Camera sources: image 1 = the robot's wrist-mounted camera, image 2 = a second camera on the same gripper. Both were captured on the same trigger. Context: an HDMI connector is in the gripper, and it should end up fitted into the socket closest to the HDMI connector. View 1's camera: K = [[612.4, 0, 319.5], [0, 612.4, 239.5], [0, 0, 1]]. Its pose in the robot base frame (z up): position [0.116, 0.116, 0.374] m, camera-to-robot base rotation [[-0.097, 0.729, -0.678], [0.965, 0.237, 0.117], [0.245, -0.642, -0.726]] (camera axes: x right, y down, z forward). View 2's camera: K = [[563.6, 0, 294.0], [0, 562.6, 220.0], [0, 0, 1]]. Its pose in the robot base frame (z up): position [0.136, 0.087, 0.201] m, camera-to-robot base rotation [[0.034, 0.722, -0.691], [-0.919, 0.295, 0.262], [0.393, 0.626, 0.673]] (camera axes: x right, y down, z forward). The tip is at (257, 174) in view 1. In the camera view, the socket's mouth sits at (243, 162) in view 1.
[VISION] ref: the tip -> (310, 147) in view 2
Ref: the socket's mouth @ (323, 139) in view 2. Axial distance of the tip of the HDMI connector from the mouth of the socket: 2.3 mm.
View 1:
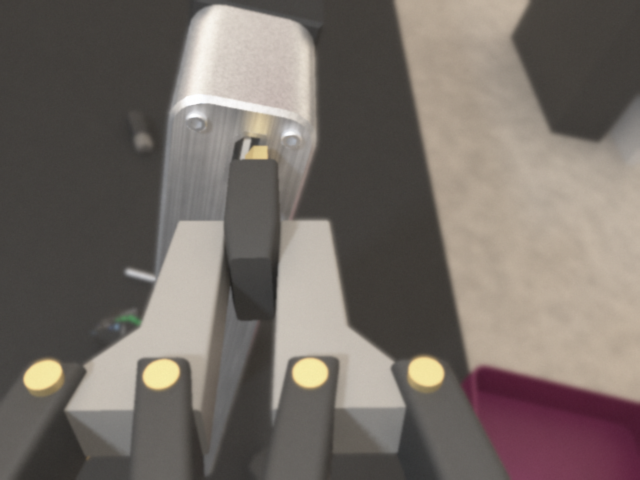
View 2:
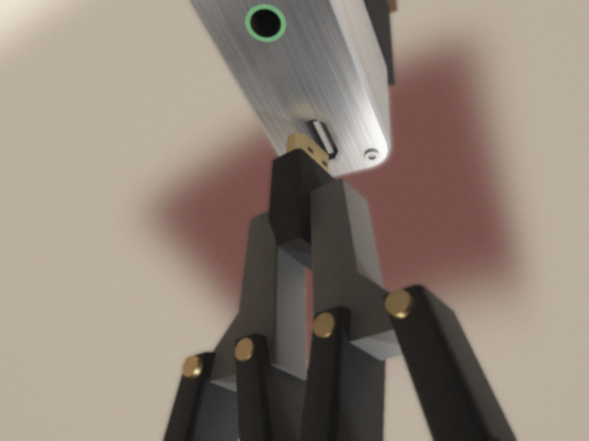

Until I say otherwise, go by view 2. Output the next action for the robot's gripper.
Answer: Tilt the HDMI connector's tail end 3° to the left and 6° nearer to the camera, pivoting on its tip. Roll it 13° clockwise, as seen from its tail end. Shift the HDMI connector 3.1 mm to the right and 1.0 mm nearer to the camera. Then guide it straight in.
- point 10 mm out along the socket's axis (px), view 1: (239, 196)
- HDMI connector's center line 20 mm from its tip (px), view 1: (255, 239)
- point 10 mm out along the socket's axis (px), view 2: (321, 166)
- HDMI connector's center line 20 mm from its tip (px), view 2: (309, 210)
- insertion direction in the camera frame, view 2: [0.08, -0.75, 0.65]
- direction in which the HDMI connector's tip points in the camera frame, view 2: [0.03, -0.82, 0.57]
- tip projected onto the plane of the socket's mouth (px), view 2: (311, 141)
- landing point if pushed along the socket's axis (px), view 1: (258, 166)
